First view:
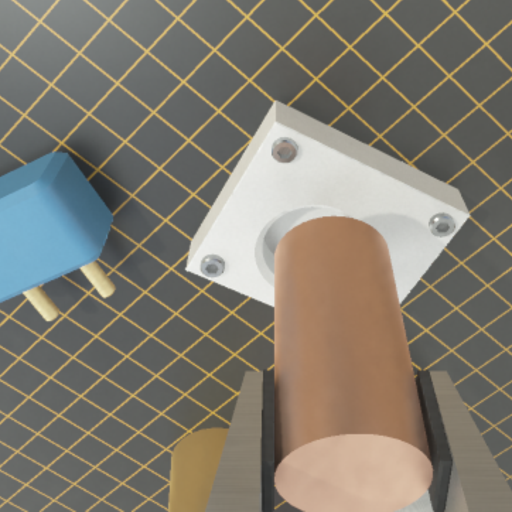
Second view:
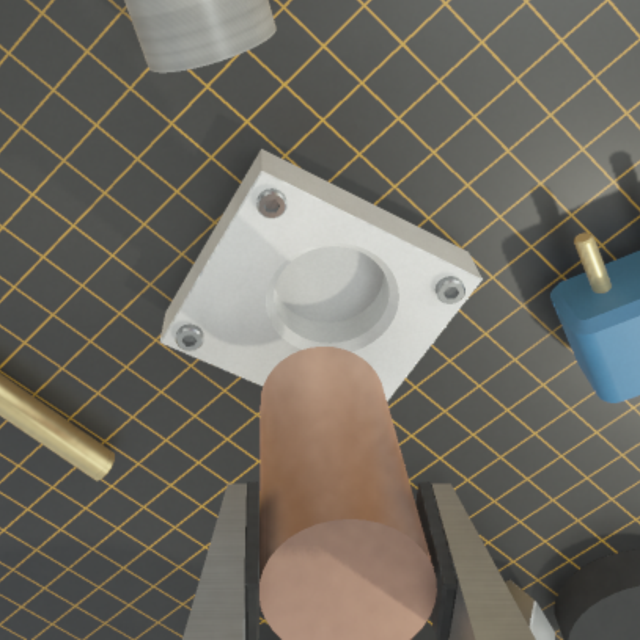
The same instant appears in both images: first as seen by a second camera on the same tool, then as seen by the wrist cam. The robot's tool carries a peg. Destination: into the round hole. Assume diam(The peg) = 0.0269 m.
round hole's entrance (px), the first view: [312, 253]
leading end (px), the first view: [331, 258]
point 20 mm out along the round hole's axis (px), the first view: [316, 306]
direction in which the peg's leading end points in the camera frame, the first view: [0.00, -0.53, 0.85]
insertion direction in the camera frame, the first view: [0.00, -0.41, 0.91]
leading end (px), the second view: [322, 401]
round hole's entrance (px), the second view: [332, 301]
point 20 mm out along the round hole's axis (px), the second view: [340, 355]
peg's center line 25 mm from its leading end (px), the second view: [332, 480]
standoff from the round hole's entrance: 18.9 mm
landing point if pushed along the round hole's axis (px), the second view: [316, 347]
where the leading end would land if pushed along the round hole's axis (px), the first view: [326, 212]

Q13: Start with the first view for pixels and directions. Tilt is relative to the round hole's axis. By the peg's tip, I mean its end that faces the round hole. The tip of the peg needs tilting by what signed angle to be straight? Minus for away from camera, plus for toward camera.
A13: -8°

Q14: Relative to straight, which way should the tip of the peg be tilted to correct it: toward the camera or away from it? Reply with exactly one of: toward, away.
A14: away

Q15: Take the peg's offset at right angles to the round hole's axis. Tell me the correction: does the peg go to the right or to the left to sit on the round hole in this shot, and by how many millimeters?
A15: To the left, 4.6 millimeters

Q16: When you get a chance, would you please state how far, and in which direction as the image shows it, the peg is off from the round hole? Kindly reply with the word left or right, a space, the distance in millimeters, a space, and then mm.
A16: right 4.6 mm

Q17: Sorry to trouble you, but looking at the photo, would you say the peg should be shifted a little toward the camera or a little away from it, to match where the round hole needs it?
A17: away

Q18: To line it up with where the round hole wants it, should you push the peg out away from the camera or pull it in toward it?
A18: Push out
